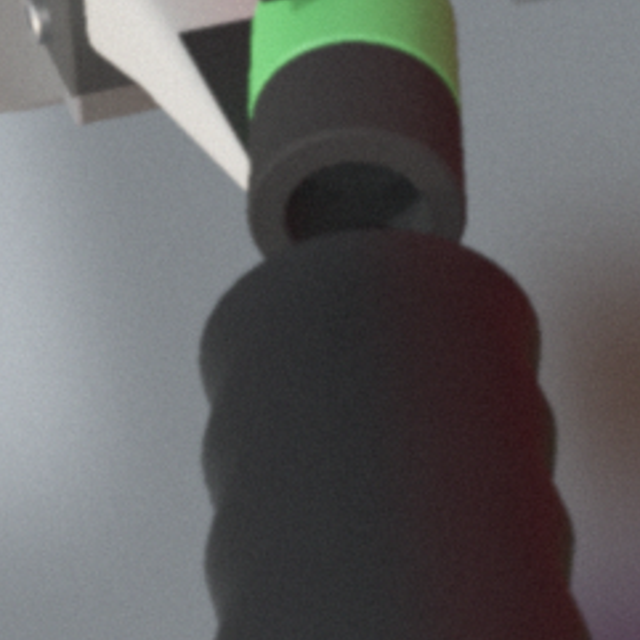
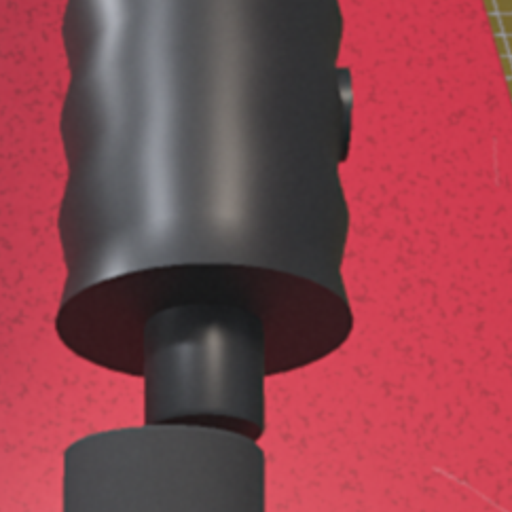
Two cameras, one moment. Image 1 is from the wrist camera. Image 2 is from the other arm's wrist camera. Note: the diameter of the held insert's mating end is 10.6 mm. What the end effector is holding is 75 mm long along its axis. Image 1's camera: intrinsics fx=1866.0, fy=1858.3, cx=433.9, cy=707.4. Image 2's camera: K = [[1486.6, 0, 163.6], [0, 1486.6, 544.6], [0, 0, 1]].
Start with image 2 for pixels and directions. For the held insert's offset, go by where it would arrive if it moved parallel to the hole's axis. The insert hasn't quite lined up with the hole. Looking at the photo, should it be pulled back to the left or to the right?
It should be pulled back to the left.
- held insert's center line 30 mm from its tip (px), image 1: [391, 568]
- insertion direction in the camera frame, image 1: [-0.03, -0.83, 0.56]
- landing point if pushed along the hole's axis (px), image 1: [362, 254]
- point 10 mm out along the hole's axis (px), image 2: [164, 341]
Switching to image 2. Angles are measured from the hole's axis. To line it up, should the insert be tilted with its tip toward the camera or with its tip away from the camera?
Tilt it 3° with its tip away from the camera.
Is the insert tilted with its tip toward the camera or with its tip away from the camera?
It's tilted 3° with its tip toward the camera.
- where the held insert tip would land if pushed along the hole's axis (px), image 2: [204, 453]
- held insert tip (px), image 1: [362, 270]
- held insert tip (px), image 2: [204, 433]
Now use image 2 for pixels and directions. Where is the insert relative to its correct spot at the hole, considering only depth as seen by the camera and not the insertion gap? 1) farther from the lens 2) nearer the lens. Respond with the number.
1
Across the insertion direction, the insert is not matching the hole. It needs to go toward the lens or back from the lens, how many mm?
Toward the lens, 0.6 mm.
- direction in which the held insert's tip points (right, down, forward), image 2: [0.00, 0.97, -0.26]
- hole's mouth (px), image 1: [357, 220]
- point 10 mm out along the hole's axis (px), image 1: [358, 311]
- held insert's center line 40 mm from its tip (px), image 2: [202, 29]
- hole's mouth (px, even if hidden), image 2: [164, 452]
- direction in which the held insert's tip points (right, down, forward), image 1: [-0.09, -0.83, 0.55]
